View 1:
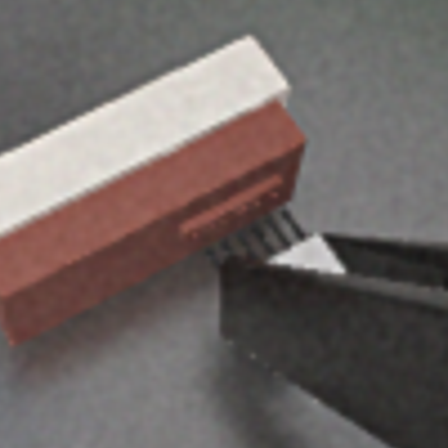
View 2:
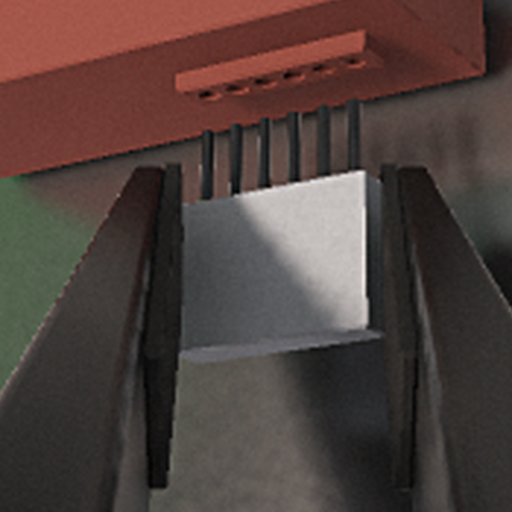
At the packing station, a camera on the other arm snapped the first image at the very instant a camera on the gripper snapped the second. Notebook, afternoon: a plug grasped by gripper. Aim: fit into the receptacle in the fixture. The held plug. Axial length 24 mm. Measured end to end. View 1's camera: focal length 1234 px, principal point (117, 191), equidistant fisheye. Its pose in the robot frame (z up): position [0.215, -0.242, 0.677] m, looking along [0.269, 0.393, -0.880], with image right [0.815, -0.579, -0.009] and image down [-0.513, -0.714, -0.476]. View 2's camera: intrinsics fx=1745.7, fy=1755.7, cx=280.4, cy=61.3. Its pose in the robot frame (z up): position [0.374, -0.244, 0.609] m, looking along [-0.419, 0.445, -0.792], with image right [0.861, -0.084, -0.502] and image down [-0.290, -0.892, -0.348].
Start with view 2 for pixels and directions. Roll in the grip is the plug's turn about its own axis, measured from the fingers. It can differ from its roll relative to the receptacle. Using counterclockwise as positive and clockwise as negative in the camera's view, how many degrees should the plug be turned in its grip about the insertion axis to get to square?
-30.2°
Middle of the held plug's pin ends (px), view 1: (245, 230)
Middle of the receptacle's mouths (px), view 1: (234, 213)
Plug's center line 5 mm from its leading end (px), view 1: (259, 250)
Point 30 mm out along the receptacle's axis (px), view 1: (318, 336)
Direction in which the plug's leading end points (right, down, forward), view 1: [-0.49, -0.76, 0.42]
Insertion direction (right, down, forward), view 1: [-0.50, -0.76, 0.42]
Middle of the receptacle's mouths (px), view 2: (279, 79)
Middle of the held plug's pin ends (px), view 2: (279, 117)
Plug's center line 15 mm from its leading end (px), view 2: (278, 256)
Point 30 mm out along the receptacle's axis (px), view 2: (279, 362)
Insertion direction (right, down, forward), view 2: [0.00, -0.92, 0.40]
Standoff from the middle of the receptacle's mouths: 0.004 m
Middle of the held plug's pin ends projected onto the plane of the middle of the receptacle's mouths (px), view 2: (279, 79)
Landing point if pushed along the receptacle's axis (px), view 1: (234, 213)
